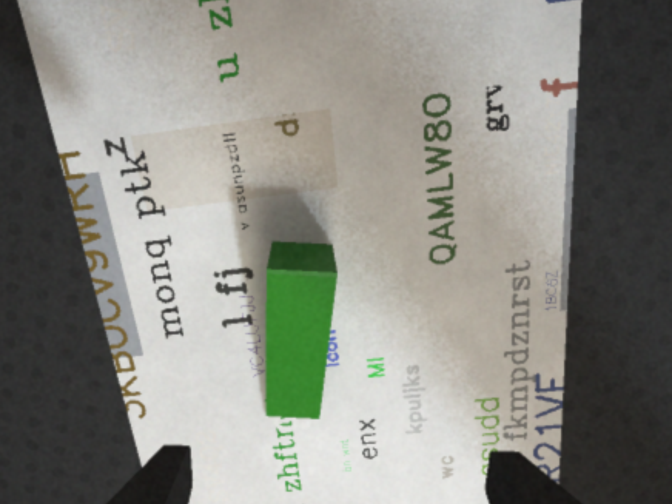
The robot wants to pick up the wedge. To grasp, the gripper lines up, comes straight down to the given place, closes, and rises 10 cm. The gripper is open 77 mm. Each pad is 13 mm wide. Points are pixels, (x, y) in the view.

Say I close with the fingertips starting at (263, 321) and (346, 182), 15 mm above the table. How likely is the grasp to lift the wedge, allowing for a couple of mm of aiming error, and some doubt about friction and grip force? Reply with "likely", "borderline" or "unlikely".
unlikely
